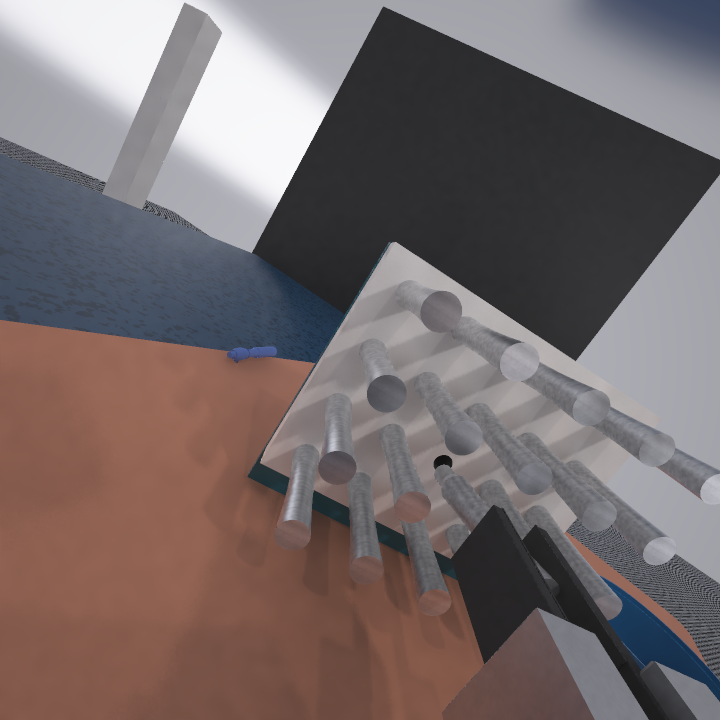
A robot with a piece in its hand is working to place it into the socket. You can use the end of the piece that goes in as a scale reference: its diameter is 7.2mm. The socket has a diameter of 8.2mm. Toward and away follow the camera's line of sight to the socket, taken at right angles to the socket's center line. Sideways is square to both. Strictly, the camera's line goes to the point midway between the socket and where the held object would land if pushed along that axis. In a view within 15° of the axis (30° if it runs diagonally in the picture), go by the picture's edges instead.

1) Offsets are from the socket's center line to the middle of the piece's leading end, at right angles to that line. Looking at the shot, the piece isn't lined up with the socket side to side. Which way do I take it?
Right
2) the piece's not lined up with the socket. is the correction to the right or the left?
to the right
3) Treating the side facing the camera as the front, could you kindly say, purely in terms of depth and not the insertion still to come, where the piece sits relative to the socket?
In front of it
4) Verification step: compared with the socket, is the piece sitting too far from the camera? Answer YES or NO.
NO
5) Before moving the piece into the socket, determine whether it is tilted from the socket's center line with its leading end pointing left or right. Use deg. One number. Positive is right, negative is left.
-9
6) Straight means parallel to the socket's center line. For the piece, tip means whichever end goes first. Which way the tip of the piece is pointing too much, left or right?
It points too much to the left.
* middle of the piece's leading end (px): x=442, y=472
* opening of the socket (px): x=443, y=463
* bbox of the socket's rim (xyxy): [433, 455, 452, 472]
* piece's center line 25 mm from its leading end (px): x=475, y=514
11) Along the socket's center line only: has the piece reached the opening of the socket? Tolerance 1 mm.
no
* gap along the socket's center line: 12.5 mm
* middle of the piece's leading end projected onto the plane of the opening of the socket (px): x=434, y=456
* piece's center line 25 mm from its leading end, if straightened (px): x=462, y=515
